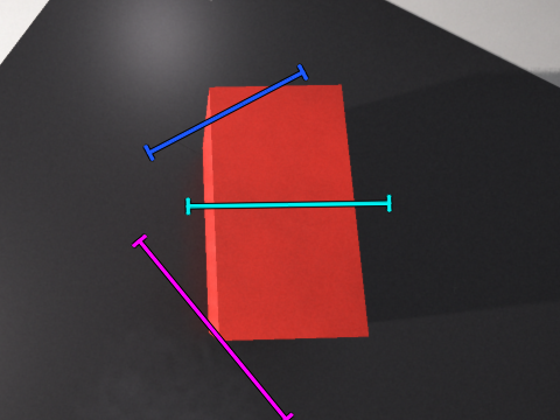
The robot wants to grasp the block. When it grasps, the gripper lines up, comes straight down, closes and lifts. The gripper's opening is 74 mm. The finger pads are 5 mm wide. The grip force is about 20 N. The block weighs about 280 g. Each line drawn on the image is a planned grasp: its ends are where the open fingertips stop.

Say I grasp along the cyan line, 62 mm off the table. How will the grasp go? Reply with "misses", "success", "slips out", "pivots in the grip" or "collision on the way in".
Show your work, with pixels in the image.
Open fingertips: (188, 206) and (389, 203)
Way in: clear.
The fingers overlap it by 9 mm from their tips.
Width at the pads: 48 mm
Once gripped, the pads press on it head-on.
Weight: about 280 g
Center of mass: (267, 222), 2 mm horizontally from the middle of where it's gripped
The pads can hold that.
Answer: success
